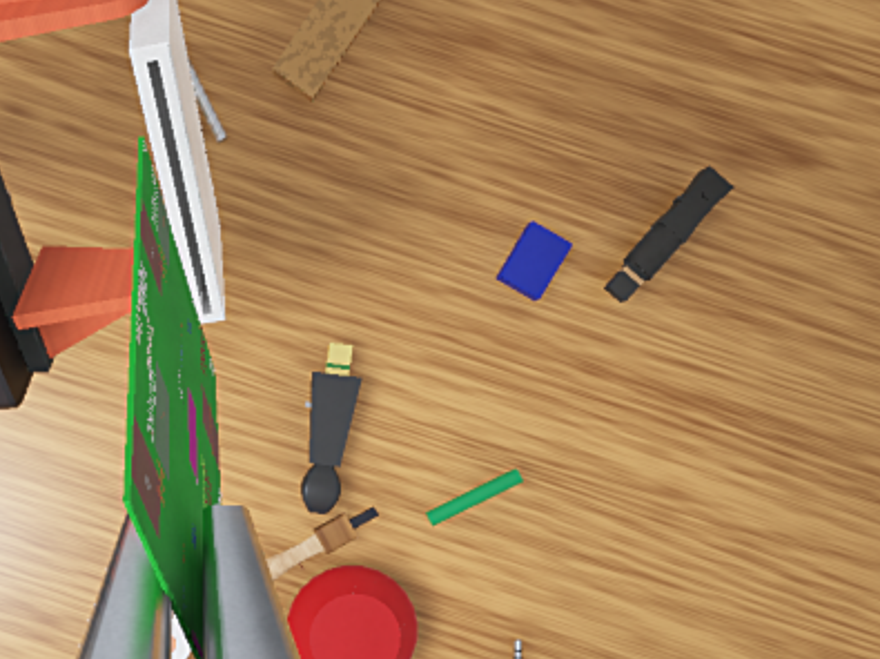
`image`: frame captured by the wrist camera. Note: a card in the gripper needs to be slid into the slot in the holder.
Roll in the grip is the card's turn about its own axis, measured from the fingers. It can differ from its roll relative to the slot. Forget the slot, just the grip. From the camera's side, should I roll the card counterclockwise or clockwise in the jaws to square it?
clockwise

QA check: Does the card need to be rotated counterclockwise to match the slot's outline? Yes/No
No

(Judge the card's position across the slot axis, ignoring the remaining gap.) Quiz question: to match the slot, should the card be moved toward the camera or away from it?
Toward it

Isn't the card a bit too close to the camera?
No

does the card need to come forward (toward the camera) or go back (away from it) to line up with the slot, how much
forward, 6.8 mm
